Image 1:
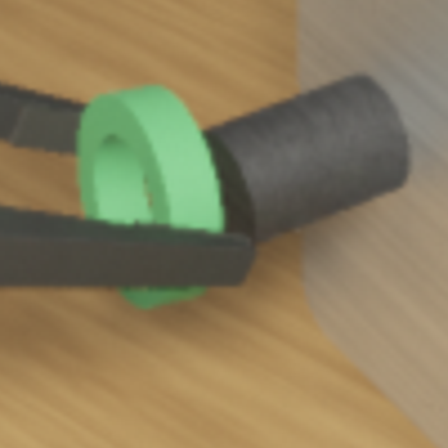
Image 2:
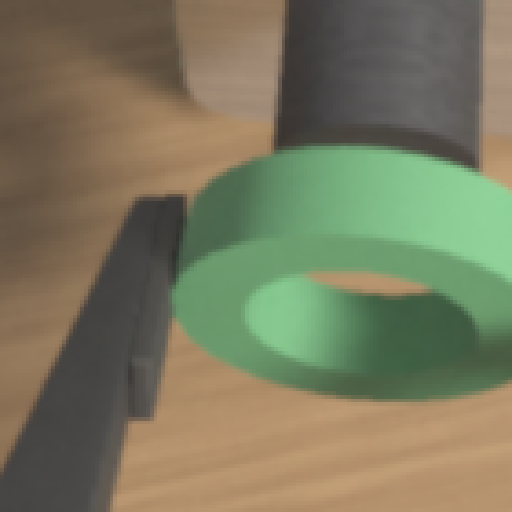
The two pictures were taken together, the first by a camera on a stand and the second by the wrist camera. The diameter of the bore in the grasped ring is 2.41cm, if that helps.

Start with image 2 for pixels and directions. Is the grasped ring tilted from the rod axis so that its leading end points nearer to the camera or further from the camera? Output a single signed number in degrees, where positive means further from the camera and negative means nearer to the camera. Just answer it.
7.5
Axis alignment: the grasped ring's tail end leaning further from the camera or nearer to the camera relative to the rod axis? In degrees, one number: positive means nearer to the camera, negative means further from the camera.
7.5
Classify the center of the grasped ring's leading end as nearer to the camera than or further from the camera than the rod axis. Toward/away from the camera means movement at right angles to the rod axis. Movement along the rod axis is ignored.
Nearer
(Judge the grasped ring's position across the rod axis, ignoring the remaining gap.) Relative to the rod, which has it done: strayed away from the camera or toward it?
toward
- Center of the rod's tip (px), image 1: (222, 190)
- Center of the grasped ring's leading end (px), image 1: (172, 191)
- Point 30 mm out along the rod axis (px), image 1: (76, 245)
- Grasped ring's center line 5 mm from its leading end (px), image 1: (147, 196)
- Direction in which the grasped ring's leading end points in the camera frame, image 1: [0.85, -0.22, 0.47]
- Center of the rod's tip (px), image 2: (376, 167)
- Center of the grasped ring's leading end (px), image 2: (371, 242)
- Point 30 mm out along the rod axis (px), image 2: (360, 438)
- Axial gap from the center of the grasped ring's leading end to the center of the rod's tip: 10.2 mm
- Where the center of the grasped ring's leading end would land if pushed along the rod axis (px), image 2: (376, 153)
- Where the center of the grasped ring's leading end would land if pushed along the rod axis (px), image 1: (221, 173)
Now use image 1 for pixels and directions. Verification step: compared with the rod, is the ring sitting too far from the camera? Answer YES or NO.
NO
